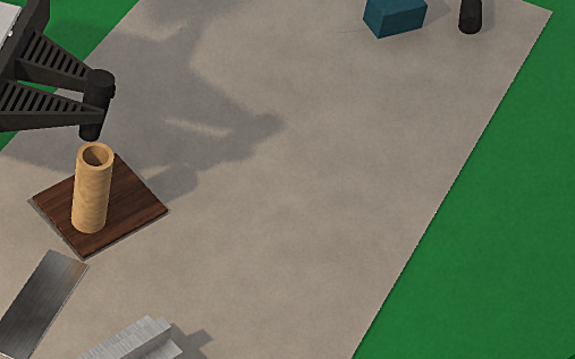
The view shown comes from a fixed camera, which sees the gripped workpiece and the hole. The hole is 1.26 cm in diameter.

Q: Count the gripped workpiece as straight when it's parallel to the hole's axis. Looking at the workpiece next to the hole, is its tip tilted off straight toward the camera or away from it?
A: Its tip is tilted off toward the camera.
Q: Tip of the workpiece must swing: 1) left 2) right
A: 2
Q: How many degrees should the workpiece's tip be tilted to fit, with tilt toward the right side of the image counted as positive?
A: 5°
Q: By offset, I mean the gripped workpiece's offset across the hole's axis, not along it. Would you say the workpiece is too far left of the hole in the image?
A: Yes
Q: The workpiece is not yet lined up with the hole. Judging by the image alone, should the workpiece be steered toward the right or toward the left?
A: Toward the right
